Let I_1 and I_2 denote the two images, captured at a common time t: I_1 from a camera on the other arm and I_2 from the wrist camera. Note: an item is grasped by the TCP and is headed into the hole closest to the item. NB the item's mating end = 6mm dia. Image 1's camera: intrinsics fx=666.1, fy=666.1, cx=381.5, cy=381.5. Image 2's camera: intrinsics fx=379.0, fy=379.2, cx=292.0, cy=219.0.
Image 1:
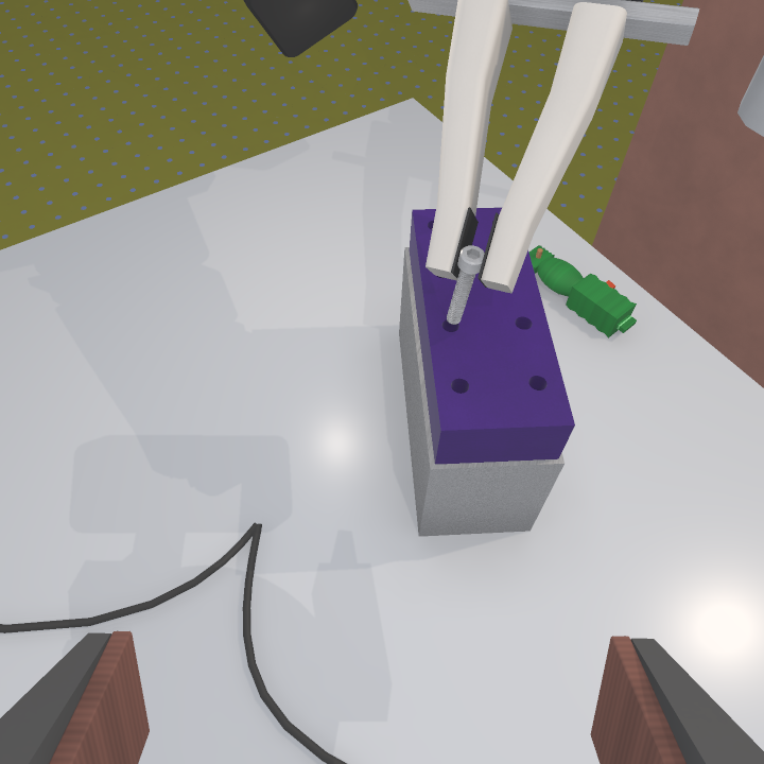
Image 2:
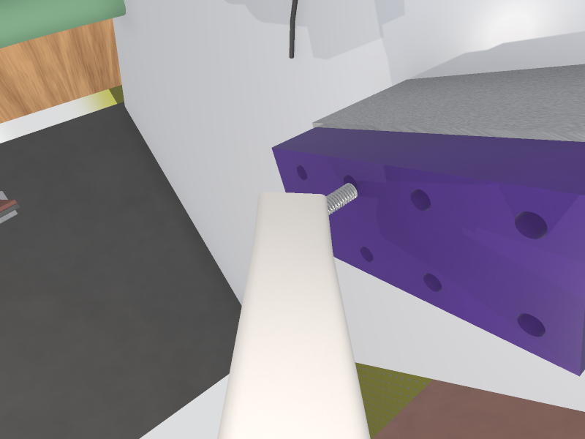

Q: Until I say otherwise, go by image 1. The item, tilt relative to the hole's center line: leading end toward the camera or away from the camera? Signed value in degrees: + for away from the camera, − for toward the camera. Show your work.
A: If it were straight, the item would be seen about 41° from end-on
It's seen about 40° from end-on
Its back end leans 41 - 40 = 1° toward the camera, so its leading end points away from the camera
=> 1

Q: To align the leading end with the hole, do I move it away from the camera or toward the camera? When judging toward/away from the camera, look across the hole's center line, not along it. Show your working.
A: Image 1: leading end at (453, 318), hole at (450, 325)
Image 2: leading end at (352, 190), hole at (350, 183)
Let g be the gap along the axis, d the offset away from image 1's camera, and s the offset to the right in image 1
s ≈ 0.7 mm
In image 1 it looks 2.8 mm out along the axis: 0.65 g + 0.76 d = 2.8
In image 2 it looks 0.5 mm out along the axis: 0.83 g - 0.42 d + 0.37 s = 0.5
Solving: g = 1.5 mm, d = 2.4 mm
=> Toward

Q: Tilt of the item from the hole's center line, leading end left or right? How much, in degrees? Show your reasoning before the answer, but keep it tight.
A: Leading end at (453, 318)
30 mm back along its center line: (469, 268)
If it were straight, that would be at (462, 265)
The difference has a component of 7.0 px right
At about 2.75 px/mm, that's 7.0 / 2.75 = 2.5 mm
Its back end leans asin(2.5 / 30) = 5° that way, so its leading end points left
=> 5 deg left
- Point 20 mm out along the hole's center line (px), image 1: (456, 291)
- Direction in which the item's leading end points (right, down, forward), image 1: [-0.10, 0.53, 0.84]
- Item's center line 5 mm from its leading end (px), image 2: (341, 197)
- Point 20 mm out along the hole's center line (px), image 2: (305, 209)
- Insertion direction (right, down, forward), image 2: [0.79, -0.46, 0.41]
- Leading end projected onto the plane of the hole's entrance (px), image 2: (355, 188)
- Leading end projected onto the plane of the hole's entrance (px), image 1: (453, 321)
